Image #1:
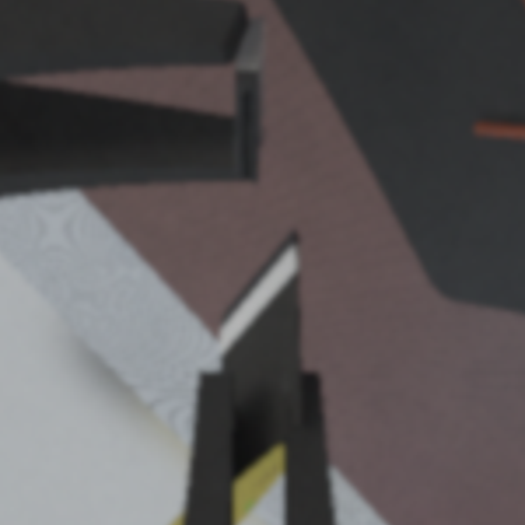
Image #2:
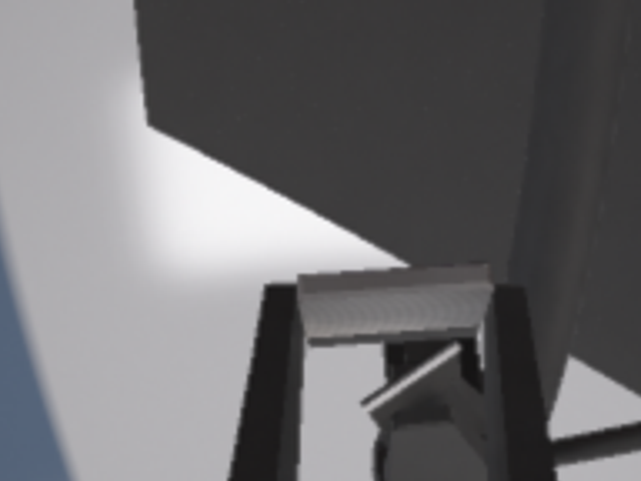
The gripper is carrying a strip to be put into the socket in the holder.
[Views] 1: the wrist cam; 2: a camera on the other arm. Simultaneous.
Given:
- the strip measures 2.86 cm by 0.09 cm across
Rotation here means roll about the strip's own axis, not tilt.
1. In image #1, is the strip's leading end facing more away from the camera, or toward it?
away
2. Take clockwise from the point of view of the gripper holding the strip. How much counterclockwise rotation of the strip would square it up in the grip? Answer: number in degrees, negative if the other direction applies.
29
